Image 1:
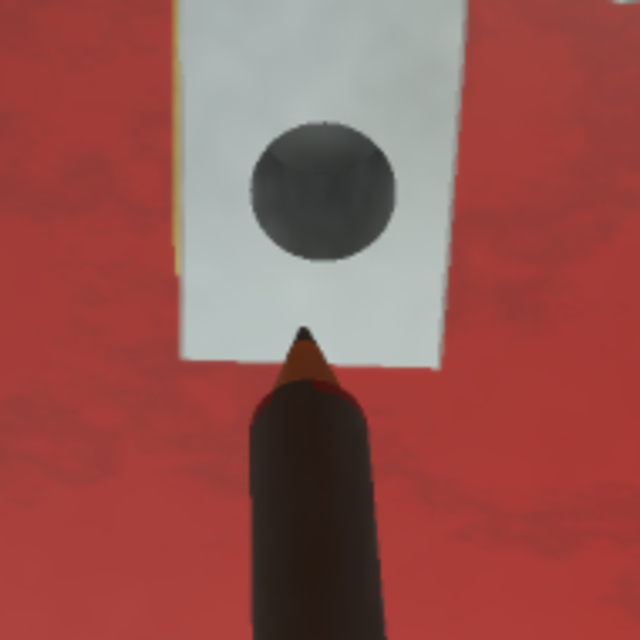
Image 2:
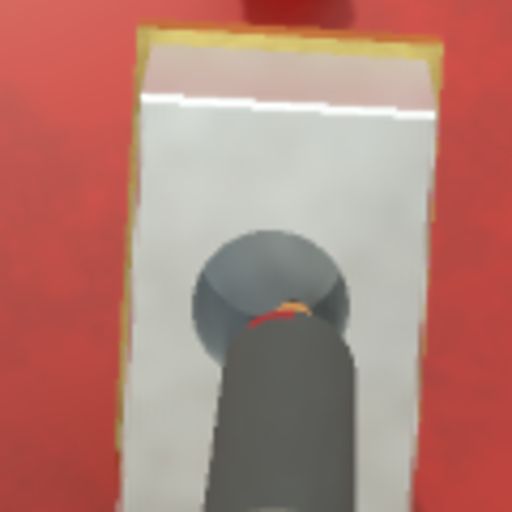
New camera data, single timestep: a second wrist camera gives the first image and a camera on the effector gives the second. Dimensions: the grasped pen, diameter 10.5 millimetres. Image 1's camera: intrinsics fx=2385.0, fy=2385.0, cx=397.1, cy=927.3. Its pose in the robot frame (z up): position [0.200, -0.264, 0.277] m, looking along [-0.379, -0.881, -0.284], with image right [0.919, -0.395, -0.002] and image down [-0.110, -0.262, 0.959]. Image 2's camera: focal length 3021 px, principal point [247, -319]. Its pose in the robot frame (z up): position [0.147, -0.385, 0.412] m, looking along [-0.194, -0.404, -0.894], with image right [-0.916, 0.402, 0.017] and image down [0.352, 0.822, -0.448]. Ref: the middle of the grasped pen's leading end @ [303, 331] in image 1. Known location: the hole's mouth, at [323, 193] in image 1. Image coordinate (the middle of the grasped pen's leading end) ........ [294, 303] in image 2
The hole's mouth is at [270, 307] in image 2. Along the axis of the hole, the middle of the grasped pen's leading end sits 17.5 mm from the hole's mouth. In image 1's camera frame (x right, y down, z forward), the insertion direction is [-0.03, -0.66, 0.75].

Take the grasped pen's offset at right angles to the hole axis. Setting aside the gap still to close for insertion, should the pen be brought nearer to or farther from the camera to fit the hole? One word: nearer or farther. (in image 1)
nearer

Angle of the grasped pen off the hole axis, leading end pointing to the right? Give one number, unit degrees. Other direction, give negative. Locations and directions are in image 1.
-1

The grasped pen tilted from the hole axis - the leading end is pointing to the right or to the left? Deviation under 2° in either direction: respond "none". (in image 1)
none

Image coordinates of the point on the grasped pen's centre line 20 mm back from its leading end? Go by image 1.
[309, 439]

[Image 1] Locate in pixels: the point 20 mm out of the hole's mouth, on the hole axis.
[325, 287]

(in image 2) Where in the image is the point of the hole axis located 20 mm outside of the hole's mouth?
[268, 377]

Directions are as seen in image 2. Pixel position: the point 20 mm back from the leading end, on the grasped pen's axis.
[288, 379]

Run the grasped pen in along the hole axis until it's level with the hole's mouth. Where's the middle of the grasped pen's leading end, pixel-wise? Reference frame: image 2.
[294, 246]

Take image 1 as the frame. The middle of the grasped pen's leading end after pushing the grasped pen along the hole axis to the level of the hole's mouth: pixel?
[303, 247]

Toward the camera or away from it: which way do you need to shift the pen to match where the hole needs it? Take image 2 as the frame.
Away

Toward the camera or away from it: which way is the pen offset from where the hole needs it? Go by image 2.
Toward

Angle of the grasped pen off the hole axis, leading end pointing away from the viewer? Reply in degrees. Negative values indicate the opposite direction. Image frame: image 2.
0
